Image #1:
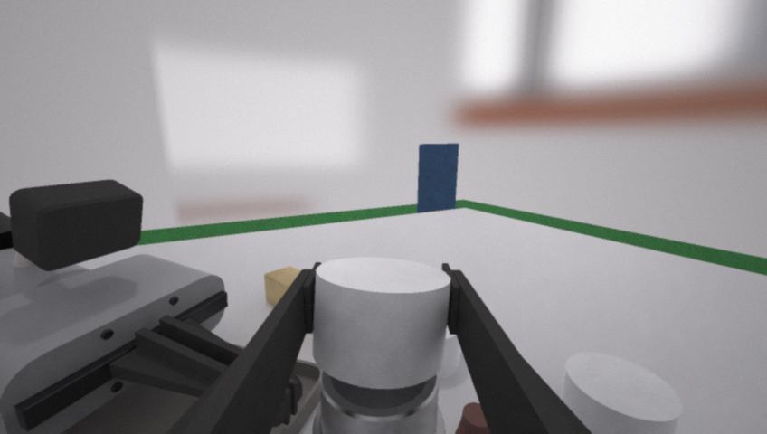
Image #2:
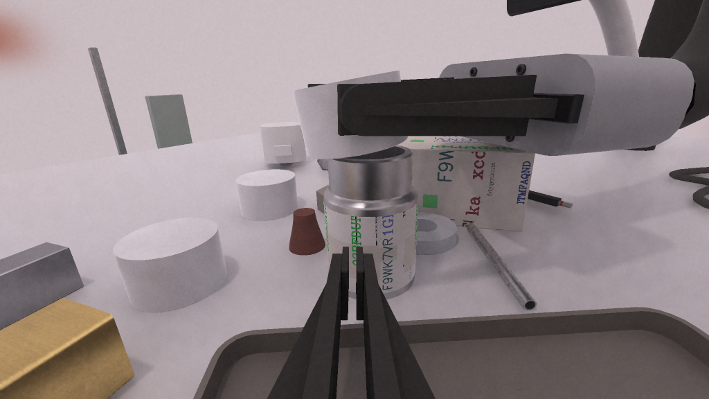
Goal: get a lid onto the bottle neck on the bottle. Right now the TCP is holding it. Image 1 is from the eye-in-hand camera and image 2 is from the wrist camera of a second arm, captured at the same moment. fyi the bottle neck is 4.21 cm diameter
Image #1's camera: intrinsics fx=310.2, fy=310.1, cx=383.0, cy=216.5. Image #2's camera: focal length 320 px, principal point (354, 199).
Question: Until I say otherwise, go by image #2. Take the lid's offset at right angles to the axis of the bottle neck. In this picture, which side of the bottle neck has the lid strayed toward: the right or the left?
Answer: It has strayed toward the left.

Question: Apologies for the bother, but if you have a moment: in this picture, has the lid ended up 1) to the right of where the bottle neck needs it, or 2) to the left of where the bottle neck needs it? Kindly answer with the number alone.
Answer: 2

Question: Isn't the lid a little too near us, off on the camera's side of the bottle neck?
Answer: Yes

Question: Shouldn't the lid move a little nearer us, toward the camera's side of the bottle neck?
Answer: No

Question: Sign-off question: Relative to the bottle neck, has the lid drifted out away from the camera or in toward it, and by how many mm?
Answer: In toward the camera, 2.9 mm

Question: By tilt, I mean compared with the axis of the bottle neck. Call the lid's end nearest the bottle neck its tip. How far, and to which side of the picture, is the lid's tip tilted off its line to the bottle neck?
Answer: 8° to the right

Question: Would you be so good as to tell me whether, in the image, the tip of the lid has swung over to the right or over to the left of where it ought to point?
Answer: It has swung 8° over to the right.
